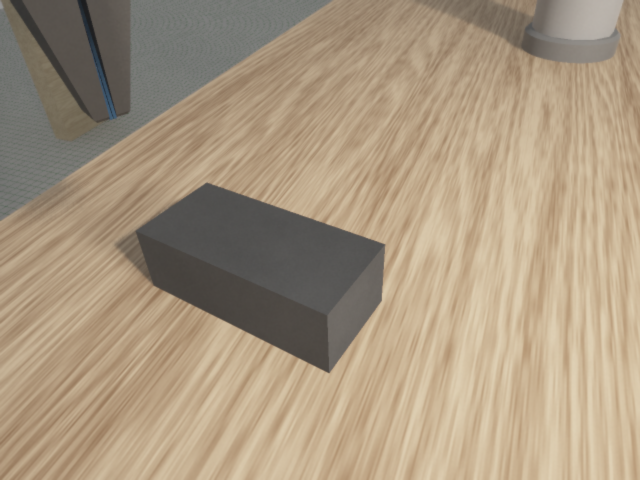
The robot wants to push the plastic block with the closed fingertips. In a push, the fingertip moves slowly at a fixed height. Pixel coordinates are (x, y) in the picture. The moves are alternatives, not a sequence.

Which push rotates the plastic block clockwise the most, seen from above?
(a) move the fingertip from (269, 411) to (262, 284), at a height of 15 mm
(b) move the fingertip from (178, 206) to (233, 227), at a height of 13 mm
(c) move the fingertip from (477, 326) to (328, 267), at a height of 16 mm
(b)

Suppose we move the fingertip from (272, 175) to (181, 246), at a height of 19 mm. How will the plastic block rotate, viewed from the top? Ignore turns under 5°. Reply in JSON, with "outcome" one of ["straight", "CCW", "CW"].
{"outcome": "CCW"}

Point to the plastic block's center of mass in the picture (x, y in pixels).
(260, 266)
